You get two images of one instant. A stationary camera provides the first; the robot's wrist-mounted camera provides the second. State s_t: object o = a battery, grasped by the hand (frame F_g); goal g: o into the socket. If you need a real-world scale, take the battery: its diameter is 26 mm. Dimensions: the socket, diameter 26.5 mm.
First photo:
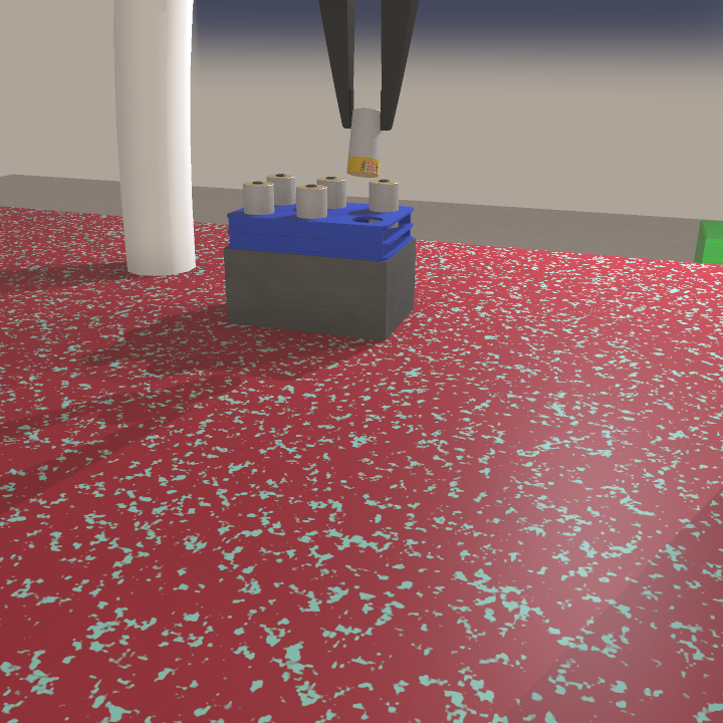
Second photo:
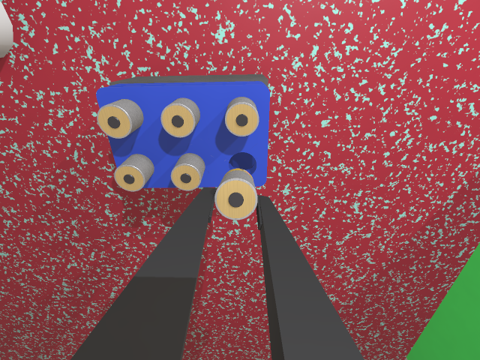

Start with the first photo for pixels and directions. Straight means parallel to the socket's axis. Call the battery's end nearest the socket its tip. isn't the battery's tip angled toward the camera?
yes

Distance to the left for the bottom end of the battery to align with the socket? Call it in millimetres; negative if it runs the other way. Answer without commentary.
-4

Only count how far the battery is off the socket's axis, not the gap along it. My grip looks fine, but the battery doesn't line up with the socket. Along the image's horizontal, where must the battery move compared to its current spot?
To the right of it.
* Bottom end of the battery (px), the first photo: (362, 174)
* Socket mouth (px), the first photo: (367, 219)
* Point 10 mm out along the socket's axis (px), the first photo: (367, 207)
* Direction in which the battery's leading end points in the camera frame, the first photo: [-0.10, 0.99, 0.06]
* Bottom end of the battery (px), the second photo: (237, 184)
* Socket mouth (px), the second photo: (242, 165)
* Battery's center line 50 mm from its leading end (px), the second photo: (236, 199)
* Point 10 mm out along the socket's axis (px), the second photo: (242, 170)
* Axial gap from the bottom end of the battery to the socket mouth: 36 mm
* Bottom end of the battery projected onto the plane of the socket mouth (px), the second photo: (238, 165)
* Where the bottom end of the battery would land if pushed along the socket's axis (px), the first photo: (362, 219)

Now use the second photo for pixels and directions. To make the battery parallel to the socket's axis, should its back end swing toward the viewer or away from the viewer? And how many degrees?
Away, 19°

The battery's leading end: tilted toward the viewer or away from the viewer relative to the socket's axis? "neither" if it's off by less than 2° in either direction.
Away
